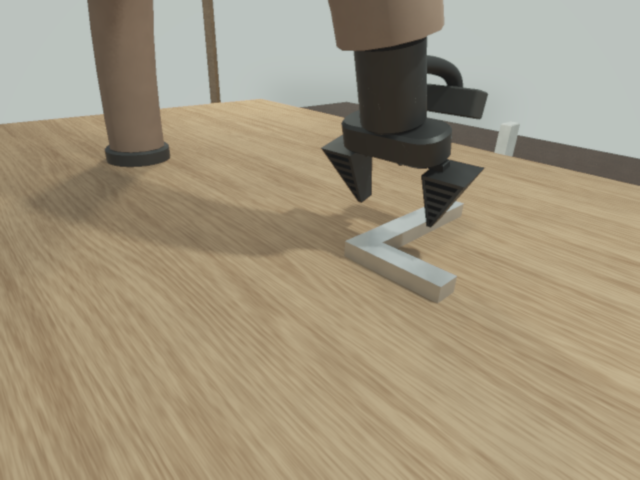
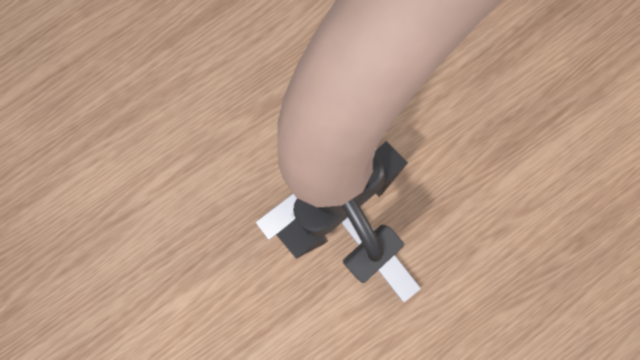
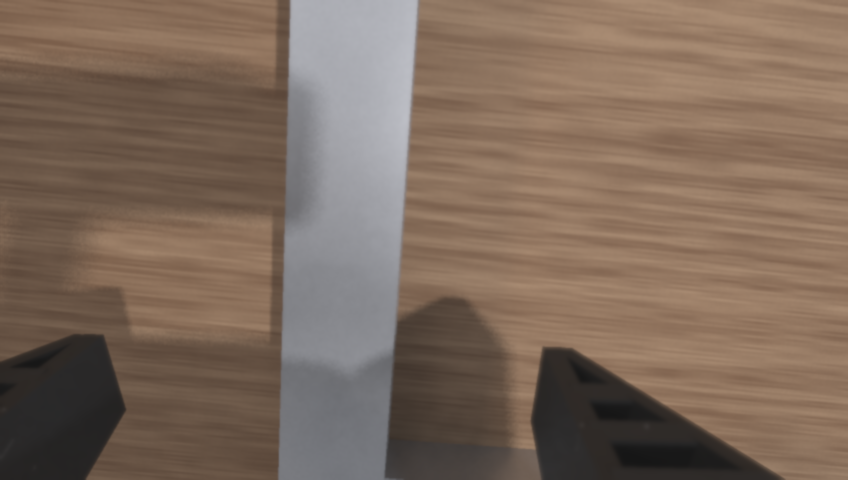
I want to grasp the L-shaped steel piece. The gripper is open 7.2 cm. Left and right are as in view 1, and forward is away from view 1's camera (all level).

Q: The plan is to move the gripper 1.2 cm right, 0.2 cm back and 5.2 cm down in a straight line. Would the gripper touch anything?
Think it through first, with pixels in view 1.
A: Path of the gripper's tip: (397, 209) to (403, 259)
Height above the table: 3.5 cm to -1.8 cm
After 3.4 cm, a finger hits the table at (367, 234).
Answer: Yes
